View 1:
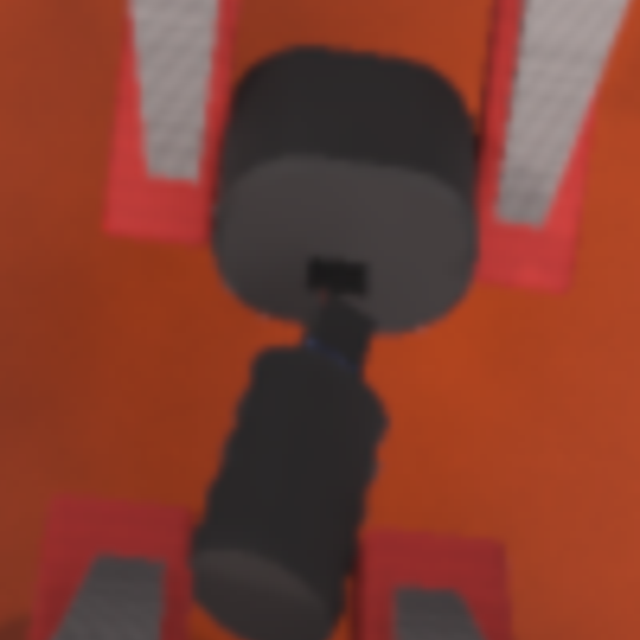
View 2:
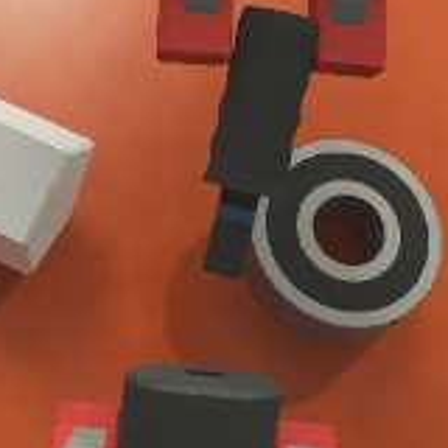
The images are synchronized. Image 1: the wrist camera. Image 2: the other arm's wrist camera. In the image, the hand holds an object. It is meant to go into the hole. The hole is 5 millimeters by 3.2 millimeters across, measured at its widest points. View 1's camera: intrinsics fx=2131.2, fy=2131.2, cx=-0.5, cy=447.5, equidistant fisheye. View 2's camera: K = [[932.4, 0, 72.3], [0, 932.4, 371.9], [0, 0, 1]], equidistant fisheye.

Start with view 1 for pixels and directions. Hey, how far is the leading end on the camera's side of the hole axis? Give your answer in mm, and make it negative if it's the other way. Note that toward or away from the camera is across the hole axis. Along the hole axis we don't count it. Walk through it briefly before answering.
View 1: leading end at (342, 316), hole at (338, 276)
View 2: leading end at (221, 274), hole at (205, 373)
Let g be the gap along the axis, d the offset away from view 1's camera, and s the offset to the right in view 1
s ≈ 0.4 mm
In view 1 it looks 2.8 mm out along the axis: 0.57 g + 0.82 d = 2.8
In view 2 it looks 12.6 mm out along the axis: 0.98 g + 0.18 d - 0.04 s = 12.6
Solving: g = 14.0 mm, d = -6.3 mm
Answer: 6.3
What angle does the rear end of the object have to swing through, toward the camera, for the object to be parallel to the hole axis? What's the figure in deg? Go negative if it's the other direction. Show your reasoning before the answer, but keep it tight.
If it were straight, the object would be seen about 36° from end-on
It's seen about 32° from end-on
Its rear end leans 36 - 32 = 4° toward the camera, so its leading end points away from the camera
Answer: -4
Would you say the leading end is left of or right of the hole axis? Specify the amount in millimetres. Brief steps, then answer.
Leading end at (342, 316), hole at (338, 276)
Gap along the axis ≈ 14.0 mm
Pushed straight in, it lands at (345, 210)
Its miss has a component of 5.4 px right
Scale that way ≈ 12.77 px/mm
Offset = 5.4 / 12.77 = 0.4 mm
Answer: 0.4 mm right
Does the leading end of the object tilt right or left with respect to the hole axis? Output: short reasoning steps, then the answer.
Leading end at (342, 316)
30 mm back along its center line: (269, 567)
If it were straight, that would be at (331, 605)
The difference has a component of 63.0 px left
At about 16.39 px/mm, that's 63.0 / 16.39 = 3.8 mm
Its rear end leans asin(3.8 / 30) = 7° that way, so its leading end points right
Answer: Right
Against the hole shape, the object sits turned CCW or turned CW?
CW
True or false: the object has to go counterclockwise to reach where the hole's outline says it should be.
True.
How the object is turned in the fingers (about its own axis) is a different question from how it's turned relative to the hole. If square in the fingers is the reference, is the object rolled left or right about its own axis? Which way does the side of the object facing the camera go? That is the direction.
Right
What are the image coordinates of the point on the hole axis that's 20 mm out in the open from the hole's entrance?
(332, 437)
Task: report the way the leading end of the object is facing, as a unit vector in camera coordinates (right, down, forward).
[0.28, -0.56, 0.78]
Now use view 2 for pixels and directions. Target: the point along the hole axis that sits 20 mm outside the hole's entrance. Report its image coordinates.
(219, 225)
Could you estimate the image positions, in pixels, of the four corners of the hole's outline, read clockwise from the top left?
(186, 369), (222, 372), (224, 377), (187, 374)
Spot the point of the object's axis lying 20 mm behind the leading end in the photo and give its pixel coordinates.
(257, 119)
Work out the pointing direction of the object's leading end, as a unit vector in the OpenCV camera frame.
[-0.21, 0.94, 0.27]
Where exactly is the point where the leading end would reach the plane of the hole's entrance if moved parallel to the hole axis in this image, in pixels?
(210, 383)
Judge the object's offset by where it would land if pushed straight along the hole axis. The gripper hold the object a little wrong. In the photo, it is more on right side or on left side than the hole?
Right side
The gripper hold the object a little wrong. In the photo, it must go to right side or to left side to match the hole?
Left side
